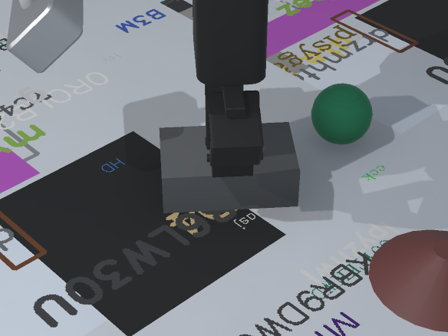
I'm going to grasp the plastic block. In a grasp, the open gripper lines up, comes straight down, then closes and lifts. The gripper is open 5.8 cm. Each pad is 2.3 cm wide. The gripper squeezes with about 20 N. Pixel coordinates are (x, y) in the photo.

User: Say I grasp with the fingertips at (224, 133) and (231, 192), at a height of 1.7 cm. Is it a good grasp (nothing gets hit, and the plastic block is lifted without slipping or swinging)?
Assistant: Yes
